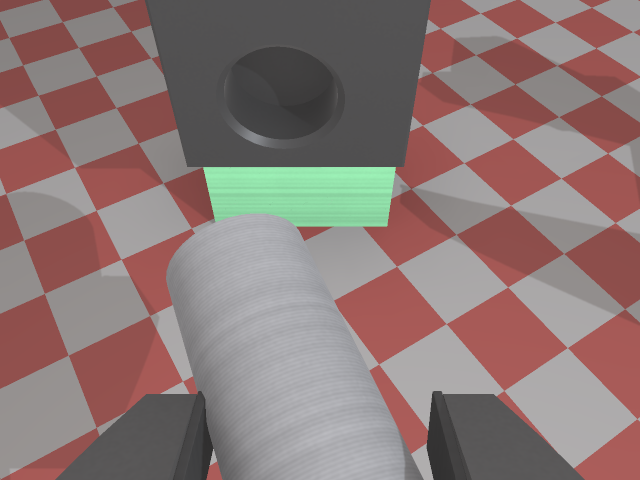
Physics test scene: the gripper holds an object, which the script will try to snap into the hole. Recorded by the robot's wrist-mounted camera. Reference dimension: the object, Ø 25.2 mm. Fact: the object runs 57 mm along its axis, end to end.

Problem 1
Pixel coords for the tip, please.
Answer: x=237, y=264

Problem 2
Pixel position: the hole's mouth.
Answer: x=280, y=101

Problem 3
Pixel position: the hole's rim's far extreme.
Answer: x=276, y=143

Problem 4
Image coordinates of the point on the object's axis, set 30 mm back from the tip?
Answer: x=296, y=415

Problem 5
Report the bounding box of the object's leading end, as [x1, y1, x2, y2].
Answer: [166, 213, 302, 308]

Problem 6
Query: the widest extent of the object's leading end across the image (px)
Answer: 142 px

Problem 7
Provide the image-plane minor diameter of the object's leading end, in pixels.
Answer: 86 px

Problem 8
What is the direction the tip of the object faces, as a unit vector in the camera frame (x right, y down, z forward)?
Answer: [-0.37, -0.71, 0.59]

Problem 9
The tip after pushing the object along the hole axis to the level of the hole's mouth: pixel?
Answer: x=255, y=97

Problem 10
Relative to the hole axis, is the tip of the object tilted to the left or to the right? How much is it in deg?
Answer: Left, 21 degrees

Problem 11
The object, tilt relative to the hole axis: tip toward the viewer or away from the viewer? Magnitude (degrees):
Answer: Away, 5 degrees

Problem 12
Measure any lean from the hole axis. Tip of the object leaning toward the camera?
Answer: No
